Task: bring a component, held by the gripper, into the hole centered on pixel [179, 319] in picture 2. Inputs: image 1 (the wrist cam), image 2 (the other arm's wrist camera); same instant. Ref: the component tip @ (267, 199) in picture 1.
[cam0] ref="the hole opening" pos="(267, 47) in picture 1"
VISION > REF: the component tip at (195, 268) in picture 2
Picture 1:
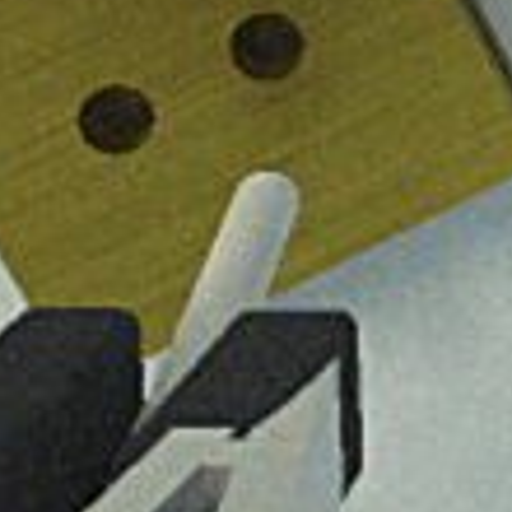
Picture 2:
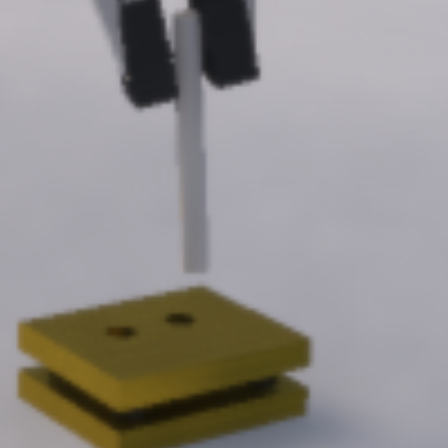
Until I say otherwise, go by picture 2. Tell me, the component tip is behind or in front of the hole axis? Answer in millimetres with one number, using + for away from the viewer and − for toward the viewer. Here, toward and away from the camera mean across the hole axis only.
-7.5
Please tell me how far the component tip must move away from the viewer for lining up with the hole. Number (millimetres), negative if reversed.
7.5
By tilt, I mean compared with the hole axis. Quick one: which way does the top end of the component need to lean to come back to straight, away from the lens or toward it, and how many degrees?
Away from the lens, 6°
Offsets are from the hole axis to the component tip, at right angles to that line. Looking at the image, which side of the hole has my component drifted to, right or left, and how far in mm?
Right, 2.2 mm
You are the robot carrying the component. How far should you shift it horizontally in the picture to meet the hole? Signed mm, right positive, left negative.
-2.2 mm
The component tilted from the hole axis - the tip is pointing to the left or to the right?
right
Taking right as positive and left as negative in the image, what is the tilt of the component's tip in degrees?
4°
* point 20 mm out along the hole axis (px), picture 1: (245, 129)
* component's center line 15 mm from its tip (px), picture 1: (228, 296)
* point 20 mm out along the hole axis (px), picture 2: (184, 204)
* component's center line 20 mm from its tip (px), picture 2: (191, 152)
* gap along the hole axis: 11.6 mm
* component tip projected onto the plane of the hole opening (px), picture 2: (192, 336)
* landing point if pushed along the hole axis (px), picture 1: (279, 148)
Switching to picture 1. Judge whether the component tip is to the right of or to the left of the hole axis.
right
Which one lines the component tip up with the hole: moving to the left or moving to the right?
left
